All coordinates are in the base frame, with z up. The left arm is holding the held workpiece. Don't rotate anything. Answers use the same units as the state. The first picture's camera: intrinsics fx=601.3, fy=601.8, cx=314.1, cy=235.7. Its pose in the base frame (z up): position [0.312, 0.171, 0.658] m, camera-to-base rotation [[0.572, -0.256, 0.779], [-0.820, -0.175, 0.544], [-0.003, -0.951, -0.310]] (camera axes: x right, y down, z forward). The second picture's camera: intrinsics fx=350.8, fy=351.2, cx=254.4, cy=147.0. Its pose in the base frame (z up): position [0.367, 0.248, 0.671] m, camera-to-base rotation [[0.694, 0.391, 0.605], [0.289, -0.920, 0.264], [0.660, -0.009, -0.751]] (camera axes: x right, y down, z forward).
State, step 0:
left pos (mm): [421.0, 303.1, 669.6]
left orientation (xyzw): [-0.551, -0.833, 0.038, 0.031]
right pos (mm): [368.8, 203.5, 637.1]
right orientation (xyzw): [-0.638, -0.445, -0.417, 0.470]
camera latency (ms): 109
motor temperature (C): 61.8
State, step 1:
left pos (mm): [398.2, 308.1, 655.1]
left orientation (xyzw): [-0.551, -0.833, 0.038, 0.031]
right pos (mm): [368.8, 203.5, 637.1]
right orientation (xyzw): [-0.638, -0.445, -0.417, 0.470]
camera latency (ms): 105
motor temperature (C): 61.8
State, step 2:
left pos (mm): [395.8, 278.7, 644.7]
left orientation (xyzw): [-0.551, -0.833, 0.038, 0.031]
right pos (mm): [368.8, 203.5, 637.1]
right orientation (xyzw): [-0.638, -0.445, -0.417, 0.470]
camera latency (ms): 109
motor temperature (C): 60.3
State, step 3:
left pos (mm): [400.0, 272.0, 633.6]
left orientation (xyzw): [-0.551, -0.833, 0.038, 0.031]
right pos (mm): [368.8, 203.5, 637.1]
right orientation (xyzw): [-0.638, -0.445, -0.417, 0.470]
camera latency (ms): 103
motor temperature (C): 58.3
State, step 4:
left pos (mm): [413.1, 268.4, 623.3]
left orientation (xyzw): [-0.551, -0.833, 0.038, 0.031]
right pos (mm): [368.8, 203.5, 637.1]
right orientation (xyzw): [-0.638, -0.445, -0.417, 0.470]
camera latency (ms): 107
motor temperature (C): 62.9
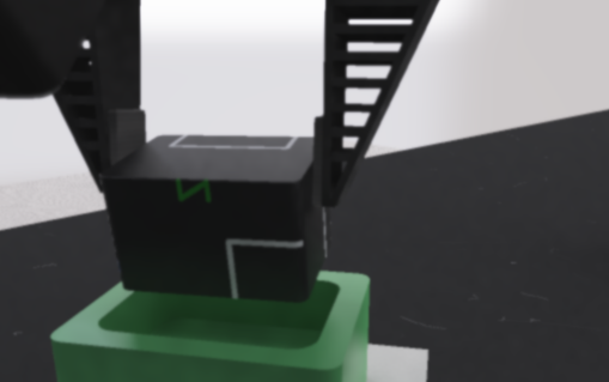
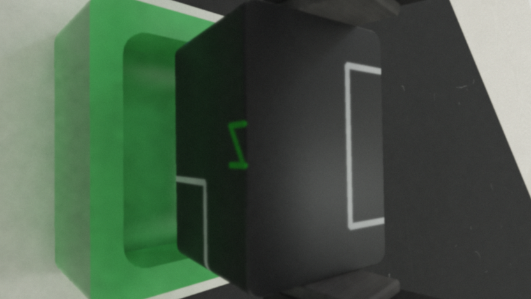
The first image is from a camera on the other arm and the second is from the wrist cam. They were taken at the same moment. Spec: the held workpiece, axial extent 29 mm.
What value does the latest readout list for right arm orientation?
[-0.638, -0.445, -0.417, 0.470]
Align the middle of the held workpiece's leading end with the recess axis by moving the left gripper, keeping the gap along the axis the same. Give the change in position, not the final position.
[-5.0, -2.1, 0.0]
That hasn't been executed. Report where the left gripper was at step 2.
[395.8, 278.7, 644.7]
